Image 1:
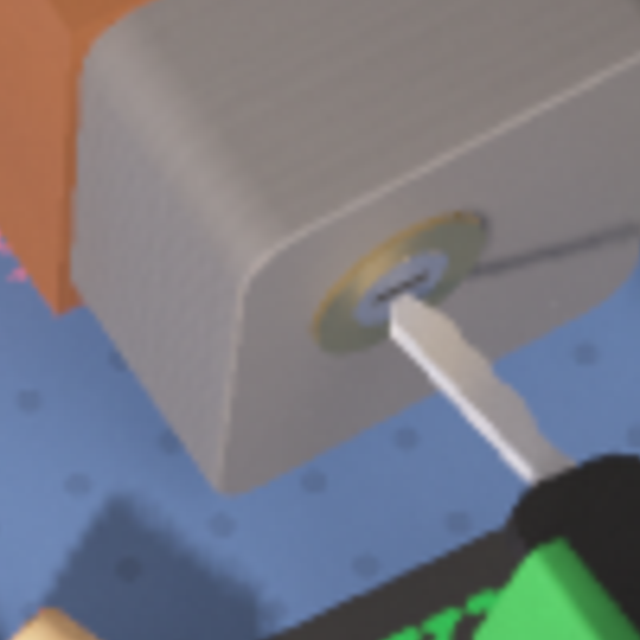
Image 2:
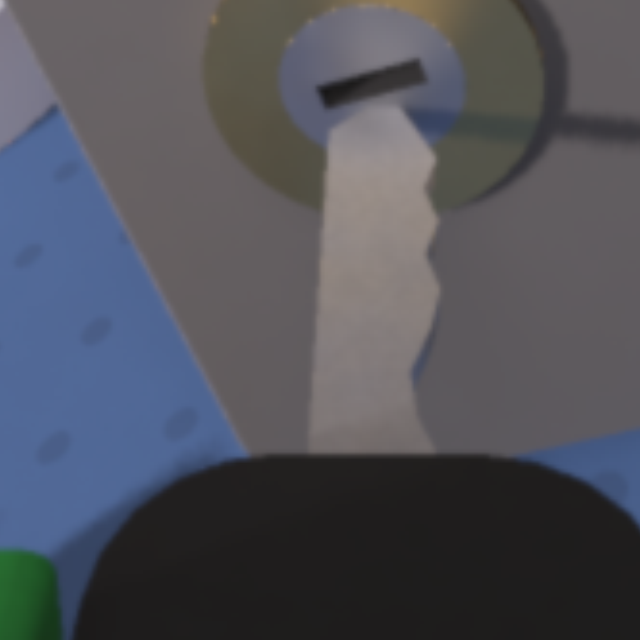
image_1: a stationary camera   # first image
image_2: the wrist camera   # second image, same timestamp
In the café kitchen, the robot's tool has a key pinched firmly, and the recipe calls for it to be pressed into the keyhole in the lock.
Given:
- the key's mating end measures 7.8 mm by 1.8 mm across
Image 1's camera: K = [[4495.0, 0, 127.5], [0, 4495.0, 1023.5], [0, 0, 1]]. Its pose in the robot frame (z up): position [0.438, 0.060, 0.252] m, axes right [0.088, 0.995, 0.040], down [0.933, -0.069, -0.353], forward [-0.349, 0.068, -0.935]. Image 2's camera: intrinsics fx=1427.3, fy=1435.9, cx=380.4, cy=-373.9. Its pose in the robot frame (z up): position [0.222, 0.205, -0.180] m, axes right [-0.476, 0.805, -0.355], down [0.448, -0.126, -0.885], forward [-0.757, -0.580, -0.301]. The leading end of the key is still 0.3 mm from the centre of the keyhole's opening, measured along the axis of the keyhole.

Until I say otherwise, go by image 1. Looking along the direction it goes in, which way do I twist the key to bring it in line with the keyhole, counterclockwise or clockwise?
Twist it 21° counterclockwise.

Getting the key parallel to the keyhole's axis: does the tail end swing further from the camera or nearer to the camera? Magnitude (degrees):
further, 2°

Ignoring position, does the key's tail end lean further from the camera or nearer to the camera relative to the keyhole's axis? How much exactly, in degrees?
nearer, 2°

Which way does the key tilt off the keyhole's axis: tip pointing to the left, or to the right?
left

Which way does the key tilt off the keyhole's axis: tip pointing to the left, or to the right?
left

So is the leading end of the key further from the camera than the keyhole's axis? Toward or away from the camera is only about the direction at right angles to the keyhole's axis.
yes

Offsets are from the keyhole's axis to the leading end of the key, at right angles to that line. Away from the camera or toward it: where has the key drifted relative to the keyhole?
Away from it

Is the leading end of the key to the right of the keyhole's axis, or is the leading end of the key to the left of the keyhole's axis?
left

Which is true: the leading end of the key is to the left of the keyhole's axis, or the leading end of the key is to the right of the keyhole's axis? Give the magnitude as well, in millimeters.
left, 1 mm
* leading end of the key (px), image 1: (399, 301)
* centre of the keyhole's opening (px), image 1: (400, 288)
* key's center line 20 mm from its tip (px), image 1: (499, 409)
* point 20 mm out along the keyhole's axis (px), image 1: (487, 410)
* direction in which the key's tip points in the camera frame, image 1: [-0.60, -0.73, 0.33]
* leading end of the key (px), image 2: (383, 117)
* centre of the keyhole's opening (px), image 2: (371, 84)
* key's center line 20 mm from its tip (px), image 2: (382, 309)
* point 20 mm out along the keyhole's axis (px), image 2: (347, 297)
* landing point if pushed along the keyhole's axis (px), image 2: (383, 115)
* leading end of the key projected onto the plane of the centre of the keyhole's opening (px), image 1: (397, 300)

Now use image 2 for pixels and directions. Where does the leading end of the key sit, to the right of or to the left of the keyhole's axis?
right

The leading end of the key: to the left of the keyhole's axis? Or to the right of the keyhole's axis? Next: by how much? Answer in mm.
right, 1 mm
